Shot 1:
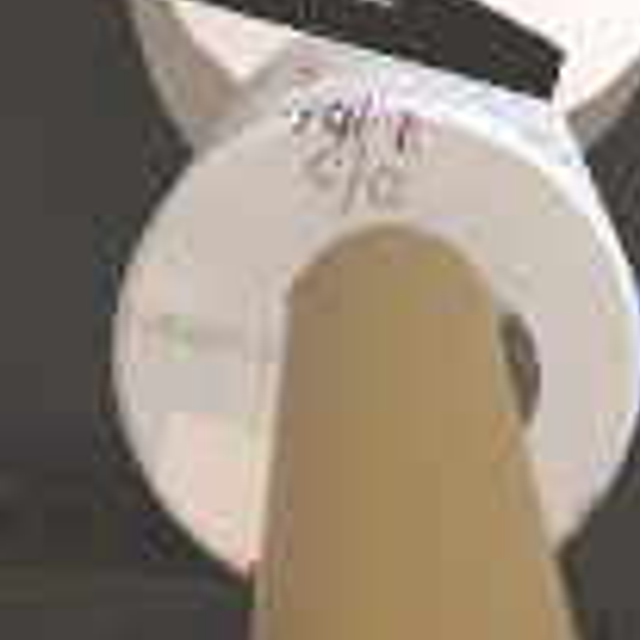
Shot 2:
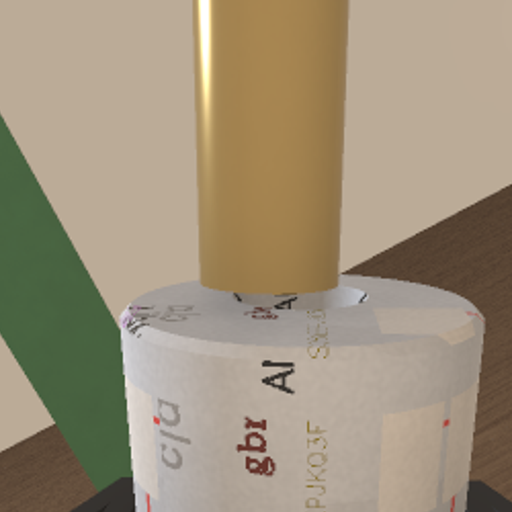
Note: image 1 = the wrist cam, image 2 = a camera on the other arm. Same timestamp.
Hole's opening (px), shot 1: (435, 379)
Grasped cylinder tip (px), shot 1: (390, 326)
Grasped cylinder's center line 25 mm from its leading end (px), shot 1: (395, 408)
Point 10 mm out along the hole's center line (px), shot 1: (435, 409)
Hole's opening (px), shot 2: (300, 295)
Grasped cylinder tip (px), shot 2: (269, 283)
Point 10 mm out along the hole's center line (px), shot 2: (300, 211)
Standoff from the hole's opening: 2.4 mm
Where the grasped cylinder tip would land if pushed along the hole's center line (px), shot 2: (269, 303)
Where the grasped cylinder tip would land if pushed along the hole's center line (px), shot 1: (390, 320)
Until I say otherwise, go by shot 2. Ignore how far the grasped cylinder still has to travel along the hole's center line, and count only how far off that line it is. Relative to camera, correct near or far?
Far
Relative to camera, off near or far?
Near
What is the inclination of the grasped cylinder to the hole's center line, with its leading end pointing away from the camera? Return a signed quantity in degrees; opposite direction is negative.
-2
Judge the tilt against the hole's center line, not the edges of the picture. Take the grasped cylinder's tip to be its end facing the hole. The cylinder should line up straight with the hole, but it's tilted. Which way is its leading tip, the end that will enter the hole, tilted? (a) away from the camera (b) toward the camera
b
